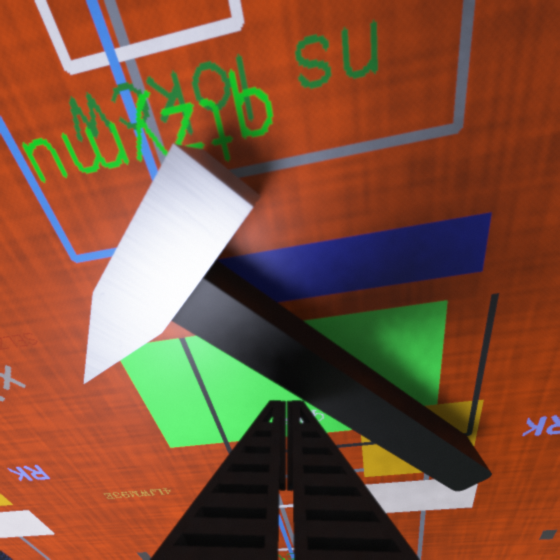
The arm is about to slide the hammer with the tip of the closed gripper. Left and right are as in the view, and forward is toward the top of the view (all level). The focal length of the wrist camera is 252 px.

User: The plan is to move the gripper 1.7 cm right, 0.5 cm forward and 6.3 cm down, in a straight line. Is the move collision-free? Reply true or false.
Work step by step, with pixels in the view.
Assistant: Path of the gripper's tip: [286, 404] to [311, 318]
Height above the table: 2.1 cm to -4.2 cm
After 0.3 cm, a finger hits the hammer at [304, 400].
Answer: false

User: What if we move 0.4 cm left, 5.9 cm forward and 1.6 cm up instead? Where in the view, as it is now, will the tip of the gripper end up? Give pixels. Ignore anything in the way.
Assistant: [274, 311]

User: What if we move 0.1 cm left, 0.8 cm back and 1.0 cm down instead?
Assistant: [284, 398]

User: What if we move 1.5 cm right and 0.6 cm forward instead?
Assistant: [321, 395]
